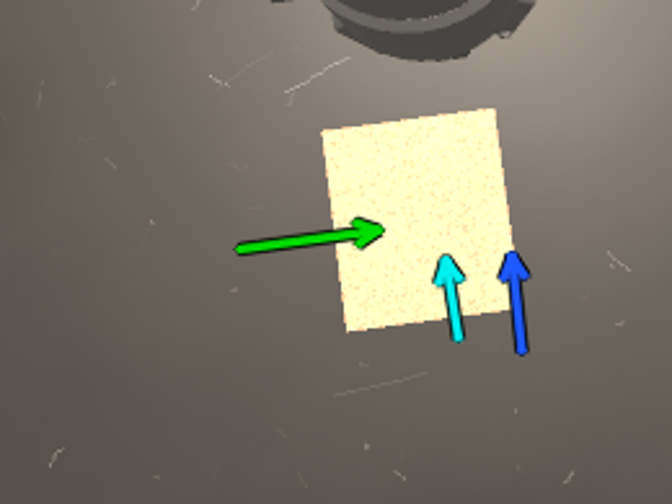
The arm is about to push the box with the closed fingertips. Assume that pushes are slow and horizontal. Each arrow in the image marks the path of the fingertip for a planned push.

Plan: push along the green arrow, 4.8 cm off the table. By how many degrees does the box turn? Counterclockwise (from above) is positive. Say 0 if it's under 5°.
0
